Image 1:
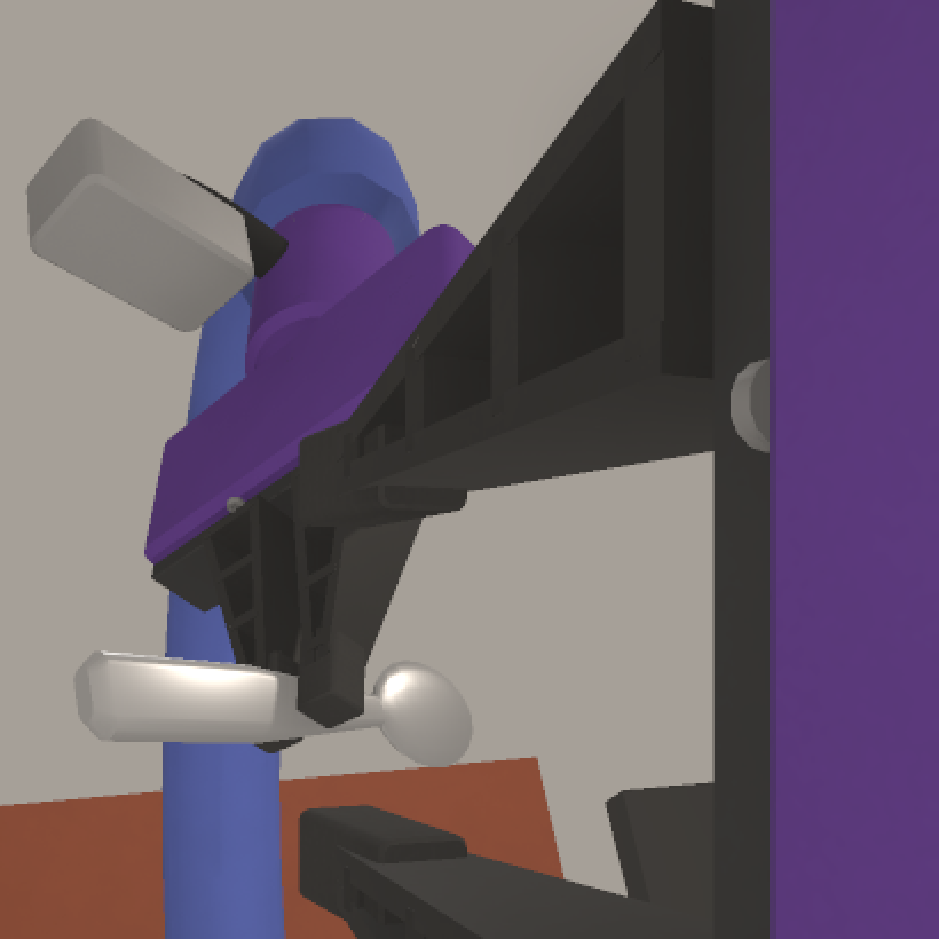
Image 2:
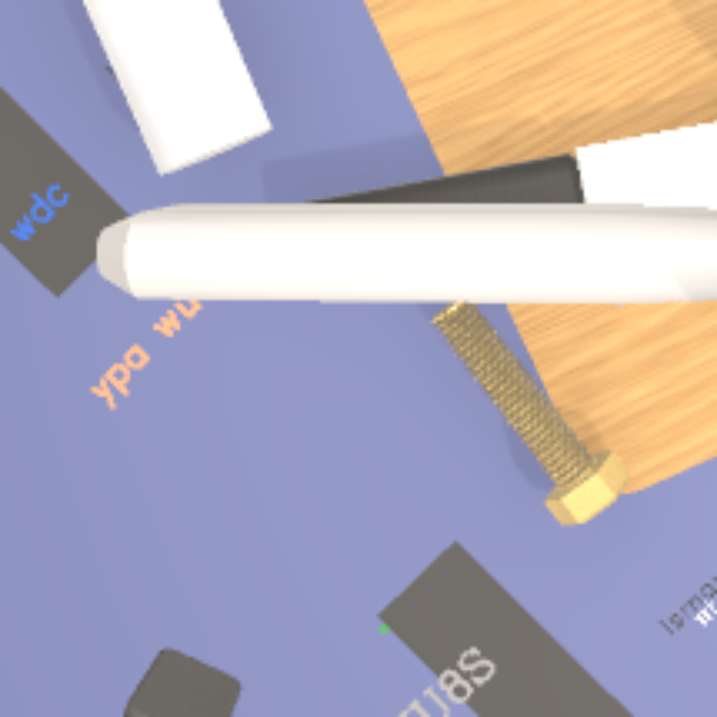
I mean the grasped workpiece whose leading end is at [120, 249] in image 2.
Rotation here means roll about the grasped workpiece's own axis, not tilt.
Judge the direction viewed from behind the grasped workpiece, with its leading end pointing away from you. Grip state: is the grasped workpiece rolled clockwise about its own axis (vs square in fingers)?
No

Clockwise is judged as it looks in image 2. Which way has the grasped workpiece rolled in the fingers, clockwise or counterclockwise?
Counterclockwise

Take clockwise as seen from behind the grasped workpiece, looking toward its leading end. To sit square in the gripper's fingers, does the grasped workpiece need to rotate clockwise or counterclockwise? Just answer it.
Clockwise
